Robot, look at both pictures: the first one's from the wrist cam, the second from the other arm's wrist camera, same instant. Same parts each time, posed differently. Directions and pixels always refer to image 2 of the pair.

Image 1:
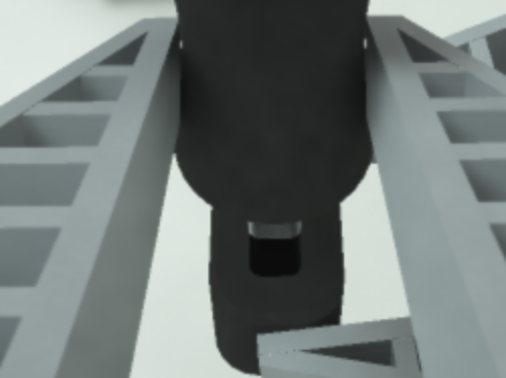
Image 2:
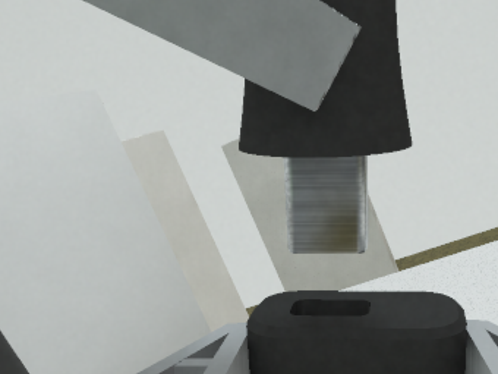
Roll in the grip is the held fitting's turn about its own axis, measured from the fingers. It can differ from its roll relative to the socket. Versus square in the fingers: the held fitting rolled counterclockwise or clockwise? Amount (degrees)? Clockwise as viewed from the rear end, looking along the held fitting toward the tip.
0.0°

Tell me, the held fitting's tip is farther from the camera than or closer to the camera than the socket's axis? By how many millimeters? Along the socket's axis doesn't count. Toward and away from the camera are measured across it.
0.0 mm

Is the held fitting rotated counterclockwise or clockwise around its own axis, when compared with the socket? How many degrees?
0.0°
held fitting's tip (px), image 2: [328, 248]
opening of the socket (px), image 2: [330, 307]

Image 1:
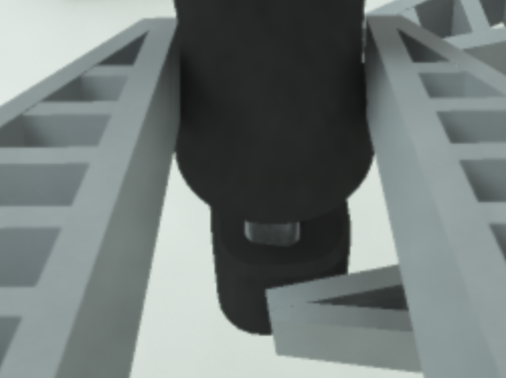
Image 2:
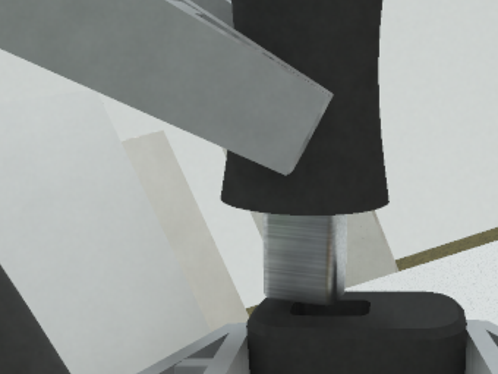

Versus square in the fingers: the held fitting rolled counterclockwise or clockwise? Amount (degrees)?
clockwise, 8.3°

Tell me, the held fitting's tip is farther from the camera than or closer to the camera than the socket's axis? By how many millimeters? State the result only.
farther, 0.8 mm

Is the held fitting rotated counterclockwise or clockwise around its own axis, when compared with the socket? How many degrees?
clockwise, 12.5°
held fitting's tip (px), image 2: [304, 295]
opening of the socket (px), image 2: [330, 307]

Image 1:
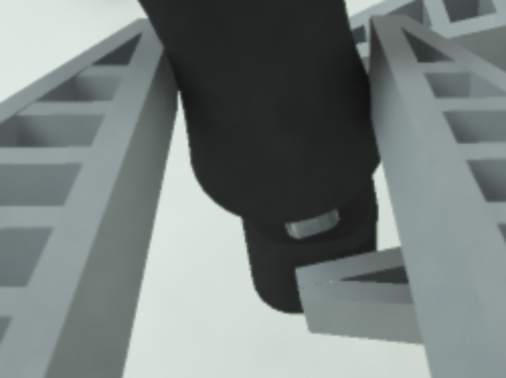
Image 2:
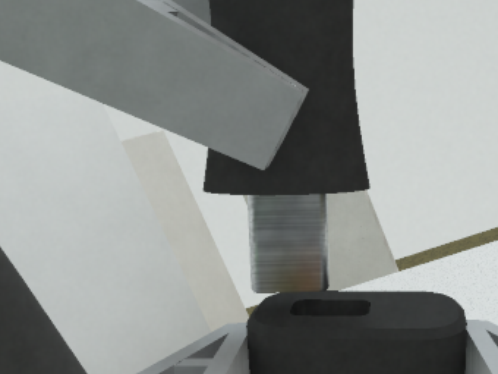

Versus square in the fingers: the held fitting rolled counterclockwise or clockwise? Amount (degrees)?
counterclockwise, 13.2°

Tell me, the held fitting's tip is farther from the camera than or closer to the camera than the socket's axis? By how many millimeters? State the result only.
farther, 1.1 mm

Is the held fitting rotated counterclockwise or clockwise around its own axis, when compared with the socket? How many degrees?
counterclockwise, 9.5°
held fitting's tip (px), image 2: [290, 287]
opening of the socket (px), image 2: [330, 307]
